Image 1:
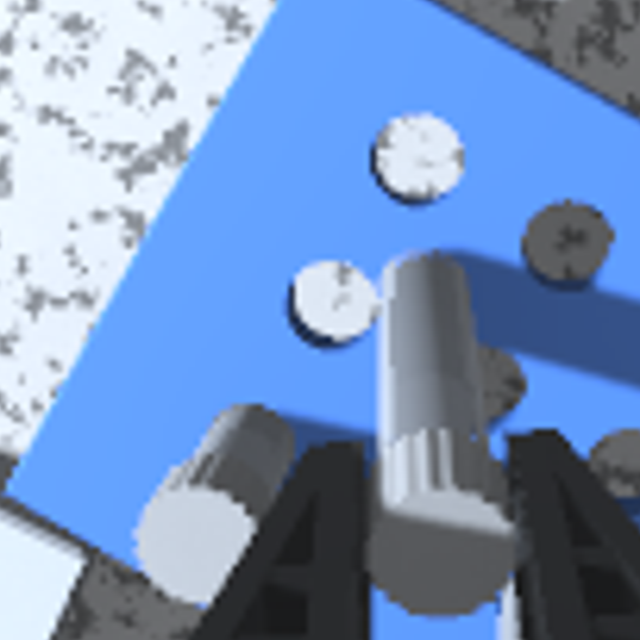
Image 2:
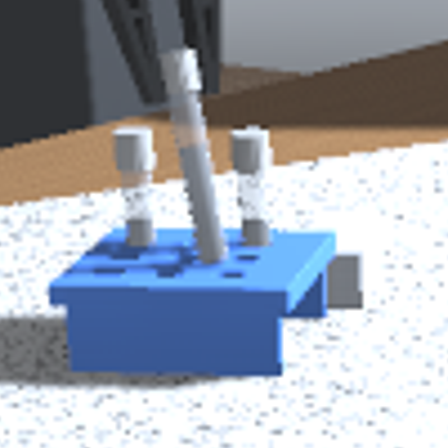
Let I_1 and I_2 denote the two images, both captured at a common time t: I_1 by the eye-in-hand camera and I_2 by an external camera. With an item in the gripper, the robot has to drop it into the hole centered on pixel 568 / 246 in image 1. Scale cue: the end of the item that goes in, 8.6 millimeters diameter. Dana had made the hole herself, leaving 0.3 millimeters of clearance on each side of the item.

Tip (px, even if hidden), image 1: x=423, y=285
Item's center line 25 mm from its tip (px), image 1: x=430, y=386
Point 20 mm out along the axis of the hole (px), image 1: x=570, y=287
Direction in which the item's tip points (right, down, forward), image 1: [-0.08, -0.21, 0.97]
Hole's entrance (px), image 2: x=168, y=273
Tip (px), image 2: x=214, y=261
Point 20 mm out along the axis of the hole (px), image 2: x=163, y=199
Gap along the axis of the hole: 1 mm
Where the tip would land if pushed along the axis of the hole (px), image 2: x=214, y=264
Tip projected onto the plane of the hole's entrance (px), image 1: x=424, y=283
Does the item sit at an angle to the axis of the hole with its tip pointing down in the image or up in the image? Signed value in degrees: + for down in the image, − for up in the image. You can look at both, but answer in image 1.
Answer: -9
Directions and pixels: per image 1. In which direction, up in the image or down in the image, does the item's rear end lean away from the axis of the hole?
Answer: Down
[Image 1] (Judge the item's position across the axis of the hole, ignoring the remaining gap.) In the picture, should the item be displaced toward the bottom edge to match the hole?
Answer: No
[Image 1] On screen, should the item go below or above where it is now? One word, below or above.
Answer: above
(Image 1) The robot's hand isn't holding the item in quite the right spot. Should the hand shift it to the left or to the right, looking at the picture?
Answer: It should shift it to the right.
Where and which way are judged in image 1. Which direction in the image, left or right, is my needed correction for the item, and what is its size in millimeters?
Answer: Right, 14 mm
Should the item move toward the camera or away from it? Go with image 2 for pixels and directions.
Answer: toward
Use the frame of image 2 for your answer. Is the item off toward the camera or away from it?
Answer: away
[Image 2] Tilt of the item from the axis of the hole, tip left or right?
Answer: Right
